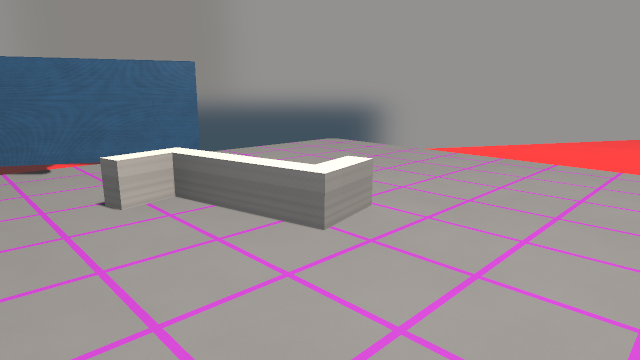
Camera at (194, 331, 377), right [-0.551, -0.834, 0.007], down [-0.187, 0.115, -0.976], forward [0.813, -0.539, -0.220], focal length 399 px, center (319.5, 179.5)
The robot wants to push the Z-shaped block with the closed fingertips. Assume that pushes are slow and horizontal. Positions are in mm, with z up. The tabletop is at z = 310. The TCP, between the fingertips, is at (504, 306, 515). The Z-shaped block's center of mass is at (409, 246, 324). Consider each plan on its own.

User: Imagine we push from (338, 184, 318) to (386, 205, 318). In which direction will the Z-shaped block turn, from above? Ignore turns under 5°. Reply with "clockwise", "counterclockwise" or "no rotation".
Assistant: counterclockwise

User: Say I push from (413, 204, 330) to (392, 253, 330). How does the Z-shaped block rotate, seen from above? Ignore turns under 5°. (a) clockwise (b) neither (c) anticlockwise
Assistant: a

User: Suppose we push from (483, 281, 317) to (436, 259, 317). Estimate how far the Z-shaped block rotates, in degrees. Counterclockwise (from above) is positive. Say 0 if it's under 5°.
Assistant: 0
